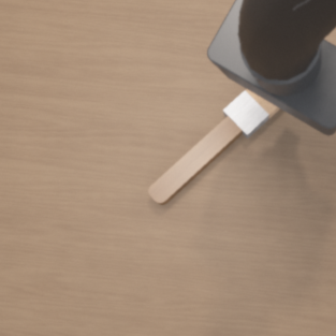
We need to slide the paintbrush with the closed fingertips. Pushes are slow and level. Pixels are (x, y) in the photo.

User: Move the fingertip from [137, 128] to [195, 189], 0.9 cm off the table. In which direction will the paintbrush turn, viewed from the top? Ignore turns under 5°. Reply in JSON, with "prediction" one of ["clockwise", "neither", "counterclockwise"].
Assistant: {"prediction": "counterclockwise"}
